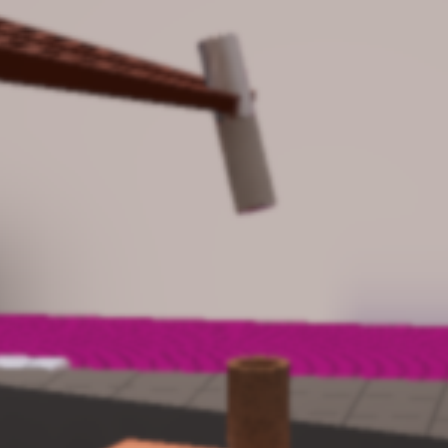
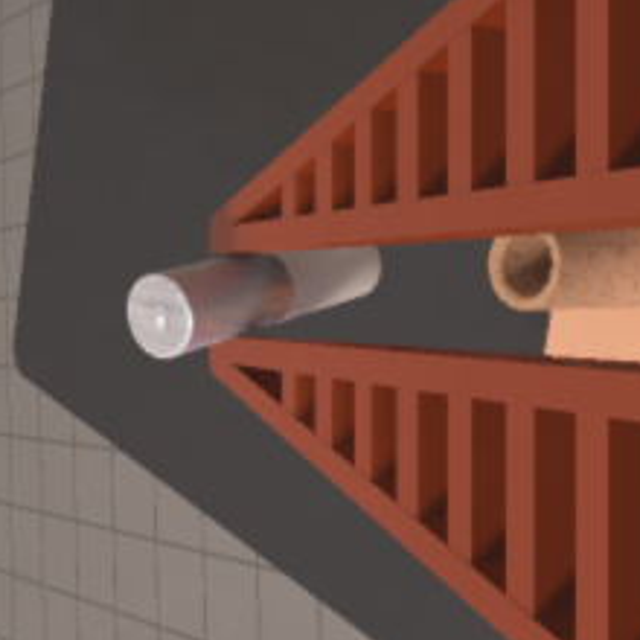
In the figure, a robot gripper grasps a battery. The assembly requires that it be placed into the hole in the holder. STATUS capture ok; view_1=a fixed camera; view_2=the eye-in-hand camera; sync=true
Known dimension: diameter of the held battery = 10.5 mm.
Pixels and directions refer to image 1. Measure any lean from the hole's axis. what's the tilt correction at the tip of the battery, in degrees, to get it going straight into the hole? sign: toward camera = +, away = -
-13.3°

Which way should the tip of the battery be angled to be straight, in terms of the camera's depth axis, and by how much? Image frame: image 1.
Away from the camera, 13.3°

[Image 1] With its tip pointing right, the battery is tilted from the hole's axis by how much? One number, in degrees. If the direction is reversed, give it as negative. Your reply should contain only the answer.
12.6

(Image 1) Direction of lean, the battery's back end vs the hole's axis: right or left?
Left
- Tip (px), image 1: (256, 209)
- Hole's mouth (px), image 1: (258, 362)
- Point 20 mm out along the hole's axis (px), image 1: (257, 284)
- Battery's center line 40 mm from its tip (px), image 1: (220, 54)
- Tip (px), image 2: (352, 262)
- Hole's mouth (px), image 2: (523, 263)
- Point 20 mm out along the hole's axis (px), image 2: (440, 262)
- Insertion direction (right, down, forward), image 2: [0.81, -0.01, 0.59]
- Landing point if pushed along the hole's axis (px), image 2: (523, 264)
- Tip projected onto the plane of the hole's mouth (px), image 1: (257, 362)
